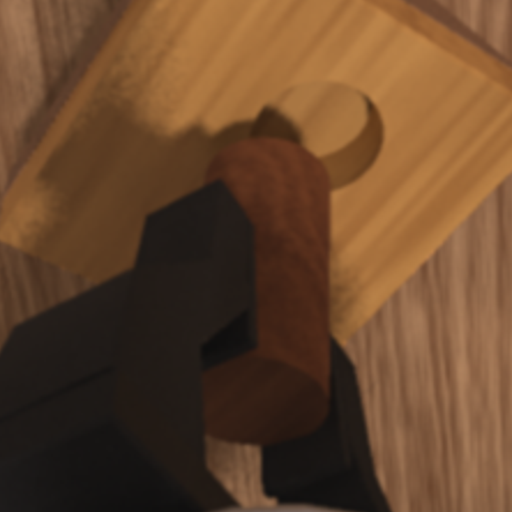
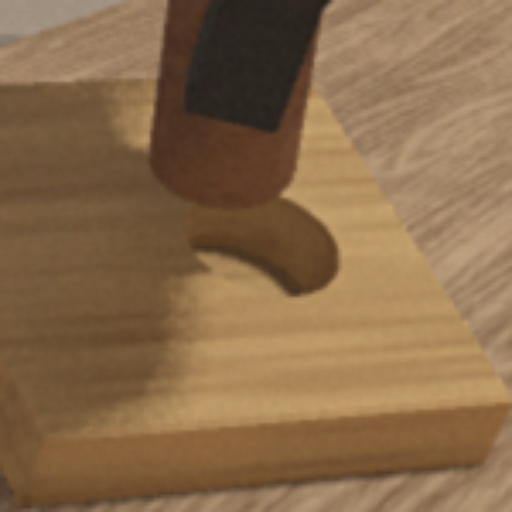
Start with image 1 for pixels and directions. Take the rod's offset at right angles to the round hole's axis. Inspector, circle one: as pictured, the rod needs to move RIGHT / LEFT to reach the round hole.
Right

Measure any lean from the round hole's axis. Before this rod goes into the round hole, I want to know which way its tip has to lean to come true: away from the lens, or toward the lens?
Away from the lens

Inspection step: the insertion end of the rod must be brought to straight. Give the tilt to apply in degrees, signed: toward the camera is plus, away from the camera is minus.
-6°

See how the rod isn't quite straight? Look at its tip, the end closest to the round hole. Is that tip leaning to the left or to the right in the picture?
Right

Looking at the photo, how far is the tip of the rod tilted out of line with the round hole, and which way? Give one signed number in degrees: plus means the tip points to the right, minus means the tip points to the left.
9°
